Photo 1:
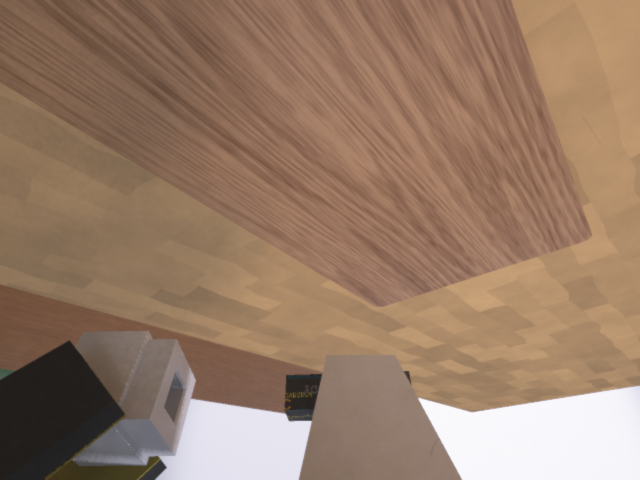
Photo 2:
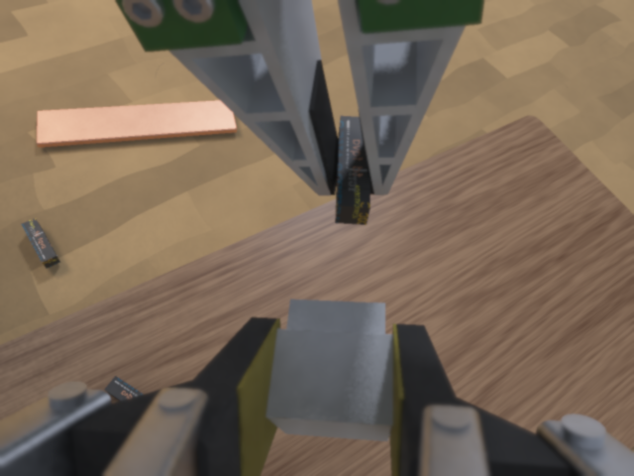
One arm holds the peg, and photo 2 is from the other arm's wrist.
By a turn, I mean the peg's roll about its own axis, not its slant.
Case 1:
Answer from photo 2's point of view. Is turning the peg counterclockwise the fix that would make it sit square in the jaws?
Yes

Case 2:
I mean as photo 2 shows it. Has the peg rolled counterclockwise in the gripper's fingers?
No

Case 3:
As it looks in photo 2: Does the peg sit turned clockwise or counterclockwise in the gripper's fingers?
Clockwise

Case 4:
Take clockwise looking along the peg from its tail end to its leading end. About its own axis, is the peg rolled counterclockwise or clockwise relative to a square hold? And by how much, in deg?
12° counterclockwise
